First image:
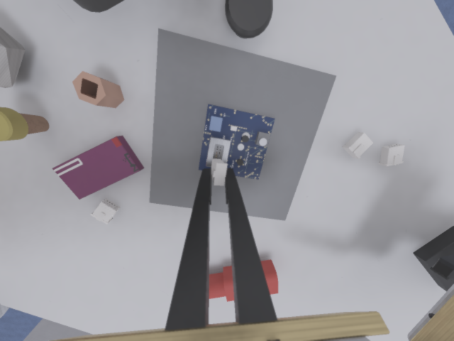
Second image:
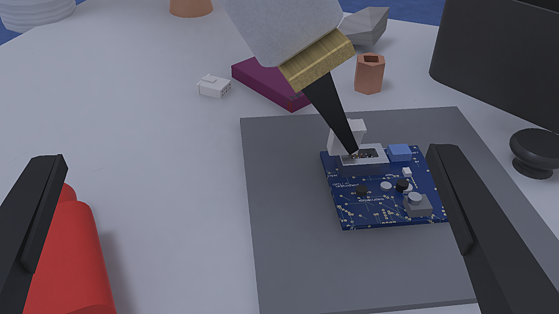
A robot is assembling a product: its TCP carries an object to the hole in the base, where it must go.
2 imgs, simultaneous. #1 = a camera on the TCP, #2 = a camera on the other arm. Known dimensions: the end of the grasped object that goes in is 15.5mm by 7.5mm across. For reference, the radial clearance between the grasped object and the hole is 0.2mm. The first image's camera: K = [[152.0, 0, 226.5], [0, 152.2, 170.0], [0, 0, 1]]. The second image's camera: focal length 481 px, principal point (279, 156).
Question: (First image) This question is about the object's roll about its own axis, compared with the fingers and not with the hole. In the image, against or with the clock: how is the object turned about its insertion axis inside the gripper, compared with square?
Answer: with the clock

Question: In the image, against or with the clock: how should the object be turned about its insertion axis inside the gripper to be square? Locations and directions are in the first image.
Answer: against the clock

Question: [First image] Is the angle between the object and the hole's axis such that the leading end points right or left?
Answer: left

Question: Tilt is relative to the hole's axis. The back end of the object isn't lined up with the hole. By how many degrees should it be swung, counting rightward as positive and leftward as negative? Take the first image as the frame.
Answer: -11°

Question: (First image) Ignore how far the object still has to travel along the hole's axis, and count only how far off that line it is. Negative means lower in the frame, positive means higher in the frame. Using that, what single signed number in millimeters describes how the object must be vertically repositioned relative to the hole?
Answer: +11.2 mm

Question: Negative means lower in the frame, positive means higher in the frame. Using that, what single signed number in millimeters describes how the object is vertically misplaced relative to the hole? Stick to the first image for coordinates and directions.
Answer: -11.2 mm

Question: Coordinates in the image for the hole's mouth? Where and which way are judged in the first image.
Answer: (218, 153)

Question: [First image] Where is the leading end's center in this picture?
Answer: (215, 167)

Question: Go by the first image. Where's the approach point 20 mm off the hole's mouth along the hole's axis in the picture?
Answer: (218, 159)

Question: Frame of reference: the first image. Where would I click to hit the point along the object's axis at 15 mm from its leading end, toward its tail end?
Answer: (219, 173)

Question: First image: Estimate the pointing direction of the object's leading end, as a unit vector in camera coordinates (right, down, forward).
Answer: [-0.26, -0.29, 0.92]

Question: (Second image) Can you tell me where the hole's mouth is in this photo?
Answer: (362, 153)

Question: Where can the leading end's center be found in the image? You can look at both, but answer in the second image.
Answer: (342, 149)

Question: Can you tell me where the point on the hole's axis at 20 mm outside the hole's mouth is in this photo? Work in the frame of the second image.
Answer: (367, 122)

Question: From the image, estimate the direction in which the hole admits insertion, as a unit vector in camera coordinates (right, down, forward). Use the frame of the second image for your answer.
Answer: [-0.02, 0.78, 0.62]

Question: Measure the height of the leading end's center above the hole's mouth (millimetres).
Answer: 3.1 mm

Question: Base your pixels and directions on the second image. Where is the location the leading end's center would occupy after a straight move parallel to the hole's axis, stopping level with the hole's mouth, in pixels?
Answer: (341, 154)

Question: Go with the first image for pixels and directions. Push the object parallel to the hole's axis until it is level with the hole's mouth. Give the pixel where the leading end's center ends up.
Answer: (215, 166)
